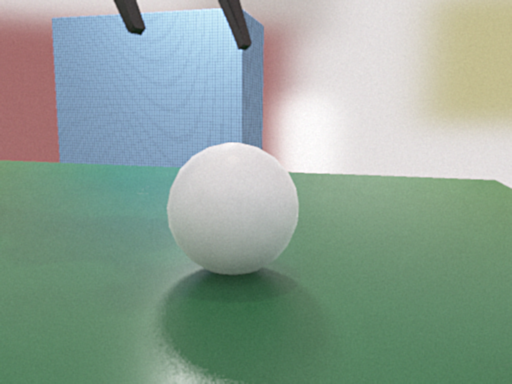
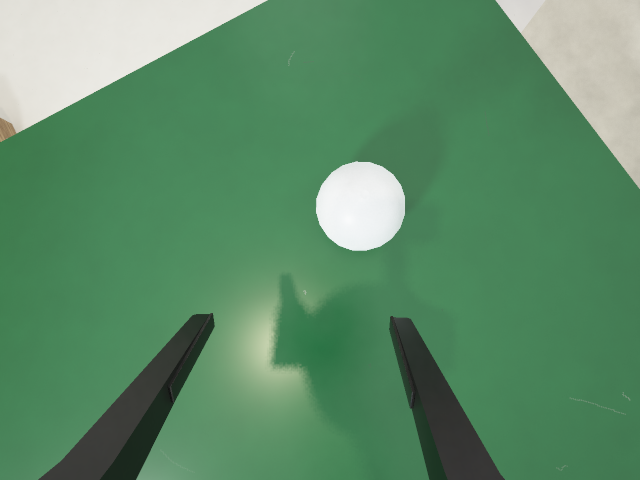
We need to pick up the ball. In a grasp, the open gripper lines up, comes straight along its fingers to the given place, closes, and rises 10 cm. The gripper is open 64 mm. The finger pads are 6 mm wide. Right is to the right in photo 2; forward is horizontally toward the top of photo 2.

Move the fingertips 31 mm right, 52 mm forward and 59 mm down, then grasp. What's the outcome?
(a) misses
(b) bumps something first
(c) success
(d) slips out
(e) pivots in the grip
d

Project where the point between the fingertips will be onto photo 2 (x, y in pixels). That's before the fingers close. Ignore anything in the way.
(365, 216)

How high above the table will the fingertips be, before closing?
47 mm
